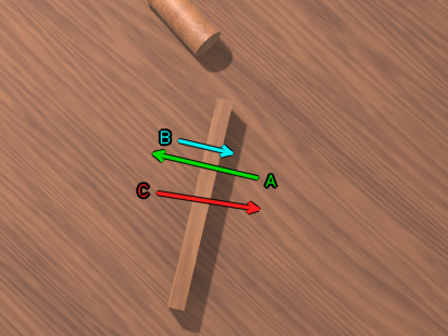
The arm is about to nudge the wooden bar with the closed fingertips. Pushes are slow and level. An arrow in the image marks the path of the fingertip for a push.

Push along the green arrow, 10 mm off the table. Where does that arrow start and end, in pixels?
From (256, 177) to (154, 153)

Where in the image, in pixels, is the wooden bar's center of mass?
(200, 203)

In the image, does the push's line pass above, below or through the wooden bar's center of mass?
Above it

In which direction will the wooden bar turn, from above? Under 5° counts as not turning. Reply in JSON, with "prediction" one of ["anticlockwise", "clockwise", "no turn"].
{"prediction": "anticlockwise"}
